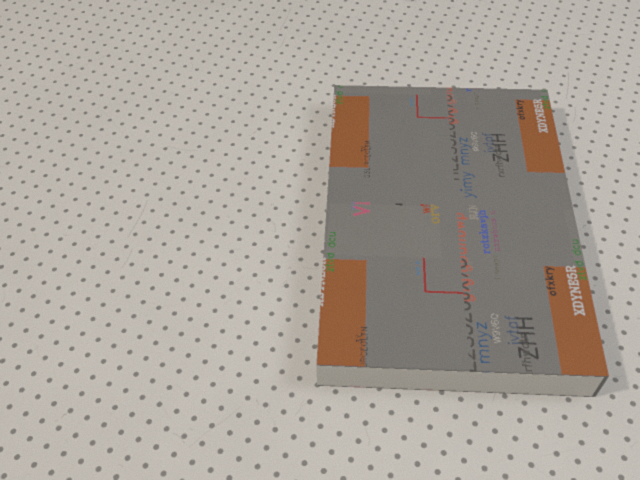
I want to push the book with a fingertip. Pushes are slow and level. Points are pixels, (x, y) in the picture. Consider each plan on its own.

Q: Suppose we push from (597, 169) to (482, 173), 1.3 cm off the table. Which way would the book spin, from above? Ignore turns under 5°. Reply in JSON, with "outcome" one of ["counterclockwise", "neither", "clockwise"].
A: {"outcome": "counterclockwise"}

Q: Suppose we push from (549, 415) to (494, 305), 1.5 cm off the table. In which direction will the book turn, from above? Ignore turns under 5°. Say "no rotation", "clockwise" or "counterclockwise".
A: no rotation
